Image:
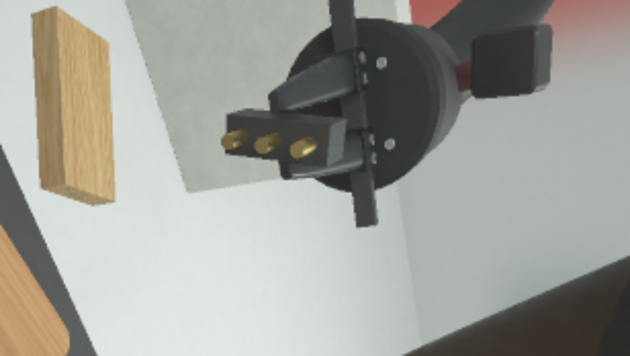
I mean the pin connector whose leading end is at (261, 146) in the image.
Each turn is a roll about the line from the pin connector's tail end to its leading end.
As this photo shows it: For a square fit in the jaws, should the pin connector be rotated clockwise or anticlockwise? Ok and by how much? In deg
anticlockwise, 15 degrees
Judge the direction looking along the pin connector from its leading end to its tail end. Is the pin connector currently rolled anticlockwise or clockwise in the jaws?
clockwise
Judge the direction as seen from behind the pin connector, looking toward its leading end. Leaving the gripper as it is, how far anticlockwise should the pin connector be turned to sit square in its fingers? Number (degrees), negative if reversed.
-15
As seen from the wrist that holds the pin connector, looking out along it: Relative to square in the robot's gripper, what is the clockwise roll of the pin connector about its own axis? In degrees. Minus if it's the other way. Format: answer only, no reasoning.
-15
